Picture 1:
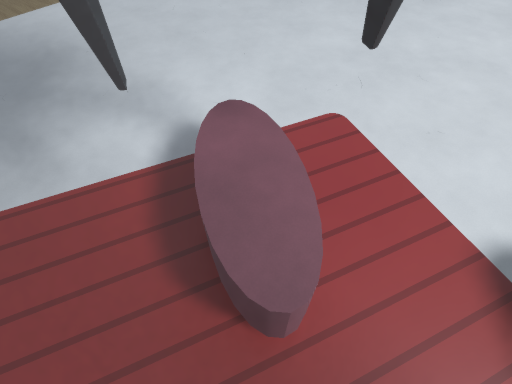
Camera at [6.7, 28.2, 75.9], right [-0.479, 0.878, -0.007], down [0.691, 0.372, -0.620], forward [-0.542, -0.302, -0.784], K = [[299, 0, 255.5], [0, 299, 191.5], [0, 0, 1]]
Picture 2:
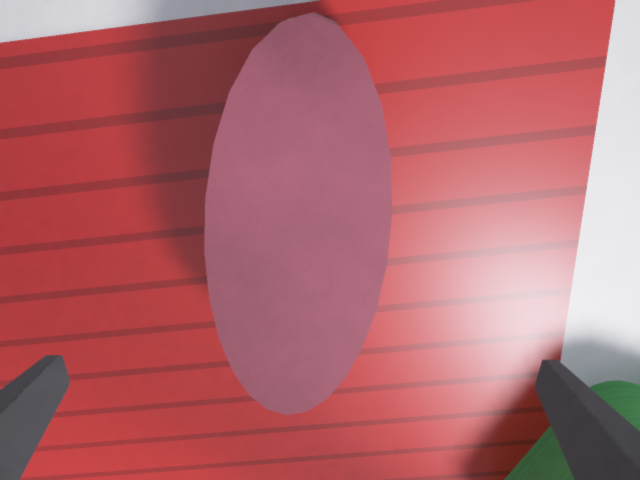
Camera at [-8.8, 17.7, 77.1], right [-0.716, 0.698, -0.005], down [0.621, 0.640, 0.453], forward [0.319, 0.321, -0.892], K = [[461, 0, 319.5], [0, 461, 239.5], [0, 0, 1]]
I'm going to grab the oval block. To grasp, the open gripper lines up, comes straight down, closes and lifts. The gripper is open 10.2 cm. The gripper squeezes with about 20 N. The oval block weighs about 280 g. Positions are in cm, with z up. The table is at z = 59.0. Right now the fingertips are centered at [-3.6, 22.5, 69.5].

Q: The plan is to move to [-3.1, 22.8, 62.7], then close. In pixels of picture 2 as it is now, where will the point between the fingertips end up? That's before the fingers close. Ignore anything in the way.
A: [304, 247]

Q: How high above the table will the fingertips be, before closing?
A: 3.7 cm

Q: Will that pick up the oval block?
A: Yes.
